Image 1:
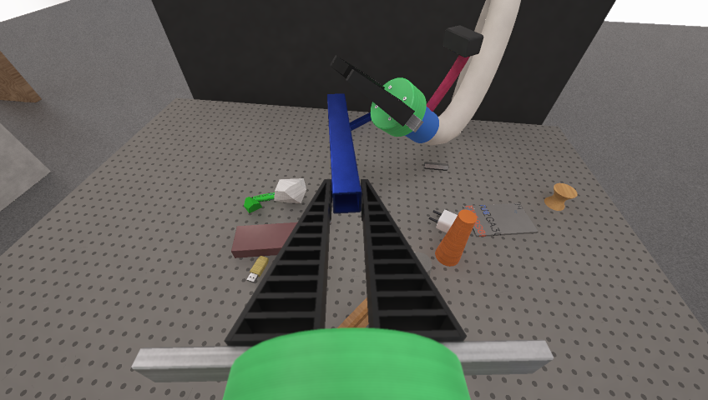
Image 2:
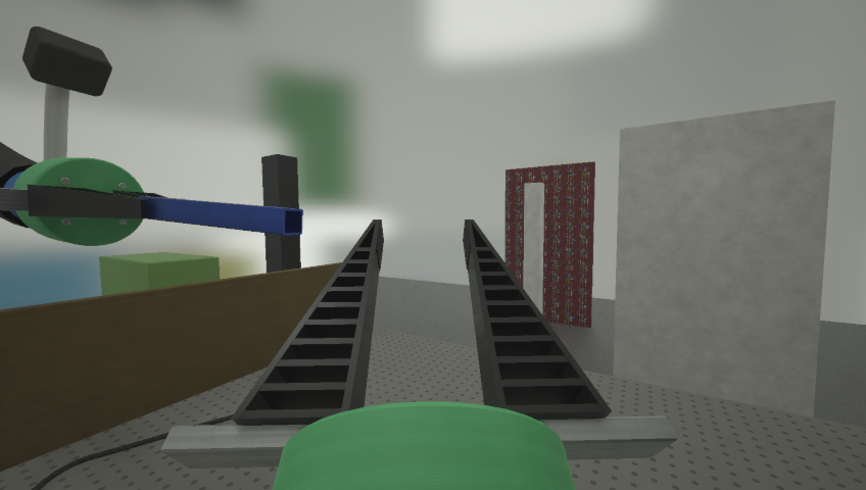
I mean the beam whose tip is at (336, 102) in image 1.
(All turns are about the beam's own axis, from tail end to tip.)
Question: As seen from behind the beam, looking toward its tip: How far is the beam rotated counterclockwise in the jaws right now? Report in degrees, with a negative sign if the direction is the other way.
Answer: 0.0
